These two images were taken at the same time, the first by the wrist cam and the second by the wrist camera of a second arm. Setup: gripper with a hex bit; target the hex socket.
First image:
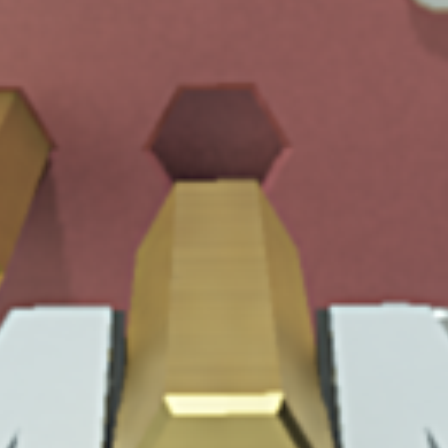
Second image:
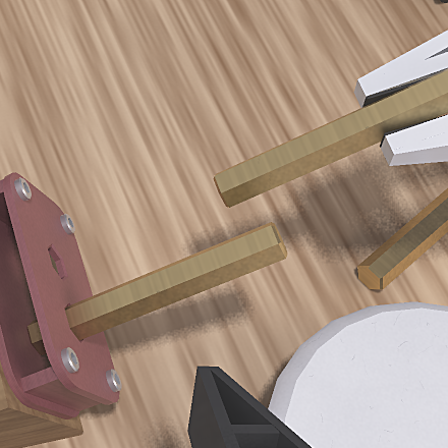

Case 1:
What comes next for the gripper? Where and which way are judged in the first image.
It's lined up and straight, so guide it straight in.
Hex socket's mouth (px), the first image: (217, 149)
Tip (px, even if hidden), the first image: (217, 249)
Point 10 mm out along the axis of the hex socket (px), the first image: (217, 170)
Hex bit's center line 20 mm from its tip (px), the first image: (219, 315)
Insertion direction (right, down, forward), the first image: [0.00, -0.06, 1.00]
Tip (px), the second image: (220, 191)
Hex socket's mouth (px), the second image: (57, 262)
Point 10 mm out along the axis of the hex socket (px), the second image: (96, 245)
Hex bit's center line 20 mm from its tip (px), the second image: (310, 151)
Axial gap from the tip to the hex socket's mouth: 39.8 mm
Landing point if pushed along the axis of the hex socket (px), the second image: (58, 262)
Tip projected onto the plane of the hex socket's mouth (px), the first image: (216, 149)
